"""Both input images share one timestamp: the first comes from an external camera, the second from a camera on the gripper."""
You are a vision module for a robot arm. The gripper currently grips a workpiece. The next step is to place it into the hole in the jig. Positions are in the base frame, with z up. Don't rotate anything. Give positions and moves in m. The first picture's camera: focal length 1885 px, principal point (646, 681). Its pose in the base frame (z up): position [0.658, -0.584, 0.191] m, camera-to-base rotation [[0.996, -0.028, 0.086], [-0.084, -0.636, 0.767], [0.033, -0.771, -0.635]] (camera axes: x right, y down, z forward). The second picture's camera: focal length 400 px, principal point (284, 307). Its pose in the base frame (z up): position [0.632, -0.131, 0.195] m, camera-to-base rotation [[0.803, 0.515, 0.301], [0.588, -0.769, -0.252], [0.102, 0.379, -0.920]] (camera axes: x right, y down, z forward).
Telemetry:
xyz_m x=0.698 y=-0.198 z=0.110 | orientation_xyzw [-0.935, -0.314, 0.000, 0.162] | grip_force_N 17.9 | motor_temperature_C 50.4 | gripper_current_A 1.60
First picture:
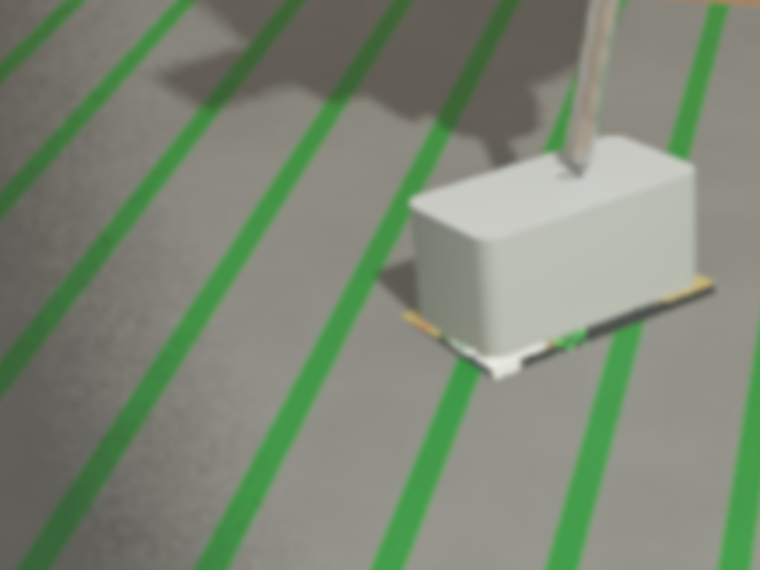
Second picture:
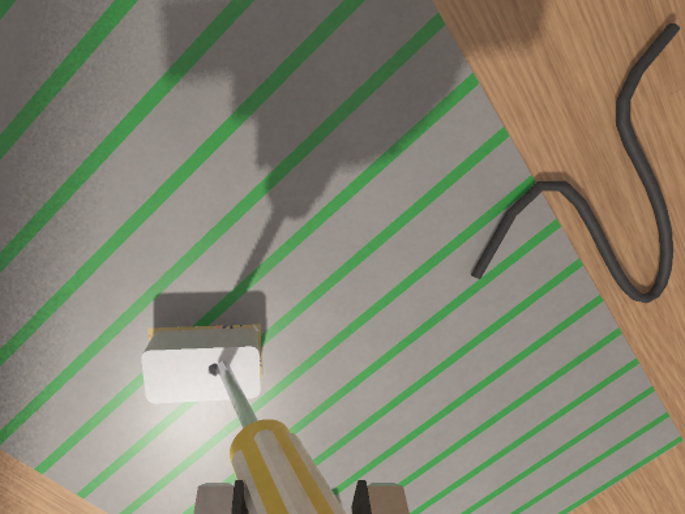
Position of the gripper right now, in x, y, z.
x=0.698 y=-0.198 z=0.110
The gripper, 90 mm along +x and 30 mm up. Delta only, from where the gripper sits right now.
x=0.090 y=0.000 z=0.030
